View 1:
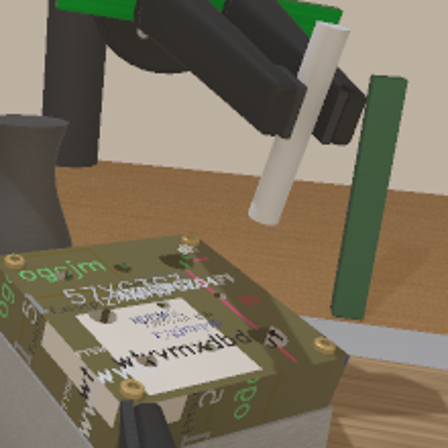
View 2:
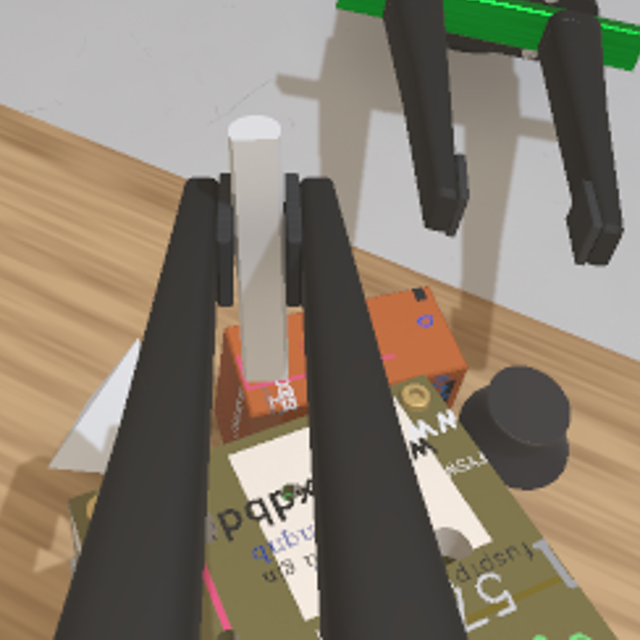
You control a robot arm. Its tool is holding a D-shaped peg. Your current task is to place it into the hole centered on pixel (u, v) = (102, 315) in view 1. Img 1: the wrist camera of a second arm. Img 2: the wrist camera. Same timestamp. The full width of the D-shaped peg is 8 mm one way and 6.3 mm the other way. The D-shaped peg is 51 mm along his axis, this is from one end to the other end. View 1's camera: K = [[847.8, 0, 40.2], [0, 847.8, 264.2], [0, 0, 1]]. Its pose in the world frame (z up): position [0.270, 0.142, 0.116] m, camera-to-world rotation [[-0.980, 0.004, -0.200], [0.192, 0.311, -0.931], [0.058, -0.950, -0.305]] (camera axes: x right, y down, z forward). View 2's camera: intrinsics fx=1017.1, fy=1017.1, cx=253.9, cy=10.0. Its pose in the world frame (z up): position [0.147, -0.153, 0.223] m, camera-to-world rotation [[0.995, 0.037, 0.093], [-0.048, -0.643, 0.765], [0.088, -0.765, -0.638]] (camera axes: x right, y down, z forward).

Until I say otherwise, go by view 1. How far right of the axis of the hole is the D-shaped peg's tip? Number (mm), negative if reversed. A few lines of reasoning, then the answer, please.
Leading end at (262, 218), hole at (102, 315)
Gap along the axis ≈ 38.6 mm
Pushed straight in, it lands at (222, 338)
Its miss has a component of 121.2 px right
Scale that way ≈ 3.56 px/mm
Offset = 121.2 / 3.56 = 34.0 mm
Answer: +34.0
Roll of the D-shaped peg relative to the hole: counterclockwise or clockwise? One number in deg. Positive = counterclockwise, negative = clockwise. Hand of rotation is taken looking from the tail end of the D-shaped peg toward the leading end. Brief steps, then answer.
Across its leading end, its midline runs from (248, 215) to (276, 220)
Matched to the hole, that would run from (251, 218) to (273, 217)
So it's rolled about 23° clockwise
Answer: -23
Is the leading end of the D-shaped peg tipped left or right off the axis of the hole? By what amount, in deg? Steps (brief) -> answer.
Leading end at (262, 218)
50 mm back along its center line: (332, 29)
If it were straight, that would be at (326, 29)
The difference has a component of 6.0 px right
At about 4.37 px/mm, that's 6.0 / 4.37 = 1.4 mm
Its tail end leans asin(1.4 / 50) = 2° that way, so its leading end points left
Answer: 2° left
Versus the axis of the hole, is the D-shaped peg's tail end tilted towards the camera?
no
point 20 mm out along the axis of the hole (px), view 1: (117, 254)
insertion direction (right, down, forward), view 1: [-0.17, 0.86, 0.48]
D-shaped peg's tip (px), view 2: (265, 370)
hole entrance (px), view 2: (448, 548)
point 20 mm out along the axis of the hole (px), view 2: (458, 476)
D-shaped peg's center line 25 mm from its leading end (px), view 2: (260, 261)
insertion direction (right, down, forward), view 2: [0.00, 0.89, 0.46]
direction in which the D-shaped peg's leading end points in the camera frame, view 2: [0.04, 0.88, 0.48]
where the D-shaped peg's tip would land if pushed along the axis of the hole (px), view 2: (264, 516)
